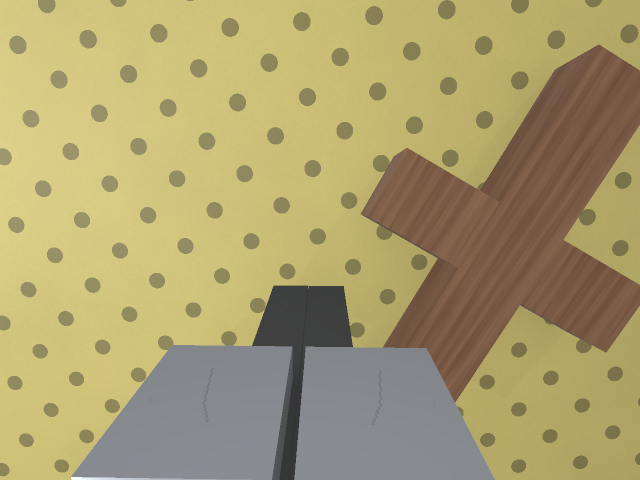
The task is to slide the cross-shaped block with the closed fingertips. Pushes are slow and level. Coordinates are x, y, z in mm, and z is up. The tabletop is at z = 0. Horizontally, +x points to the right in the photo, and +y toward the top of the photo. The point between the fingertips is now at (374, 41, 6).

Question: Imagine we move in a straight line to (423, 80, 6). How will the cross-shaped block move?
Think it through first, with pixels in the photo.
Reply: The push goes from (308, 322) to (485, 186).
In the photo, it goes mostly right.
The center of mass is at (495, 249).
The push's line passes above the center of mass.
Pushing right, above the center of mass, turns it clockwise.
Answer: It slides, and turns clockwise by about 30° (seen from above).

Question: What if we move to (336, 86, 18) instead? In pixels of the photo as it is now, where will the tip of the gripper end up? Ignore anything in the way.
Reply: (147, 160)

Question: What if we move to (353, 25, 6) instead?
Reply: (238, 376)

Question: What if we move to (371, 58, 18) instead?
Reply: (295, 277)
